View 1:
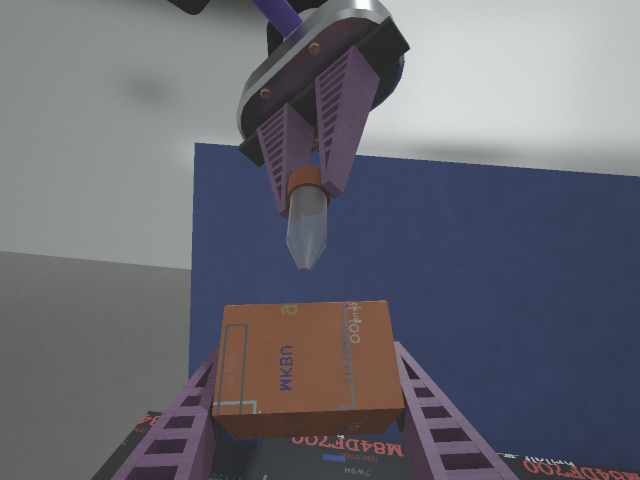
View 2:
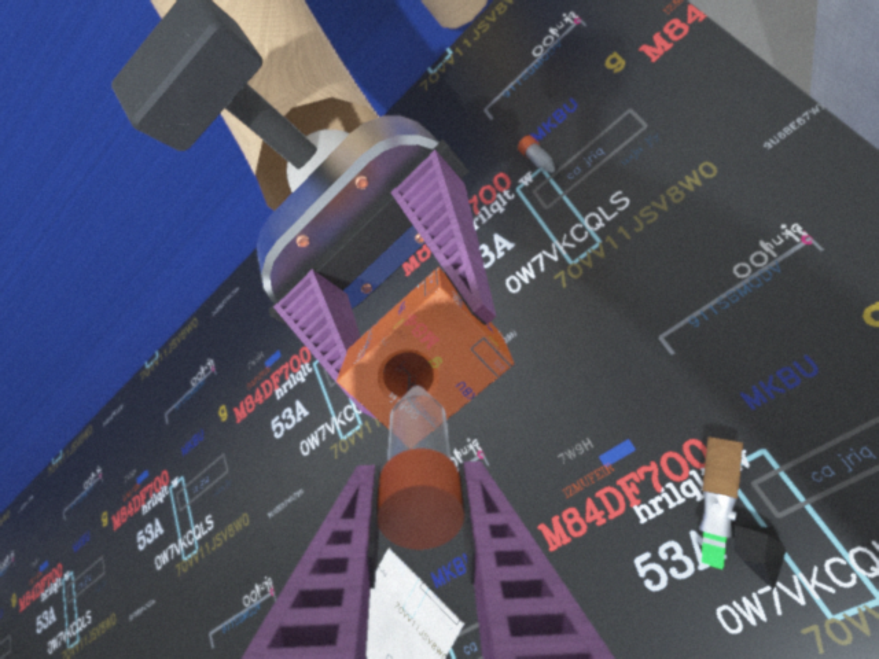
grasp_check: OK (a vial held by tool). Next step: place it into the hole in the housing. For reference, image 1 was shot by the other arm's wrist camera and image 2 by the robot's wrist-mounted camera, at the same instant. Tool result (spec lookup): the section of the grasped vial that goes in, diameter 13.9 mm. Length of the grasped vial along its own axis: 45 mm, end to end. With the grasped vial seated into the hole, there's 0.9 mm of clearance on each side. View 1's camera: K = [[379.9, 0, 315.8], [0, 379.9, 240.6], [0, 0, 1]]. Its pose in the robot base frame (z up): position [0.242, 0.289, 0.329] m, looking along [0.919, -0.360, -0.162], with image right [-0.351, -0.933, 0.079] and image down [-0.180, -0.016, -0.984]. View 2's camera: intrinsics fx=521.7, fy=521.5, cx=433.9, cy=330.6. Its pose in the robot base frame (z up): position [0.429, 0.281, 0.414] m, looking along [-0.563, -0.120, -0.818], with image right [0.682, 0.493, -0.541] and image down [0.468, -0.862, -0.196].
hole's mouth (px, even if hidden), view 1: (322, 323)
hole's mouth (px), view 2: (408, 377)
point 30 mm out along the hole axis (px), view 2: (404, 427)
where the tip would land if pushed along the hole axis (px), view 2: (418, 365)

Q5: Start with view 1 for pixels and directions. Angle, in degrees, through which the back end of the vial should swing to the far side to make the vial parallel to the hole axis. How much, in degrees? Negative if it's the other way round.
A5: -6

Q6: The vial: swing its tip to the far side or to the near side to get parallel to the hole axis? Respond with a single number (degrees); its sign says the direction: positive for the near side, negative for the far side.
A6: -6

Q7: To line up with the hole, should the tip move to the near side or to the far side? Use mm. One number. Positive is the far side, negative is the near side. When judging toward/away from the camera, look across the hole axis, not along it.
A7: 1.0

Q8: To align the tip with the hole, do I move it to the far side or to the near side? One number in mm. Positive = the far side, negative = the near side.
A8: 1.0

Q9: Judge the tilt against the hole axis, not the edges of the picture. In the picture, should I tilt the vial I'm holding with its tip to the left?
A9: No
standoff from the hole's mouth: 17.8 mm
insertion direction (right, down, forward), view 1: [0.04, 0.81, -0.59]
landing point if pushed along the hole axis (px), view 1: (306, 322)
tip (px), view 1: (304, 271)
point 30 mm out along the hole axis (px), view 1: (318, 241)
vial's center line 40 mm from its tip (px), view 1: (309, 190)
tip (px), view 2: (417, 391)
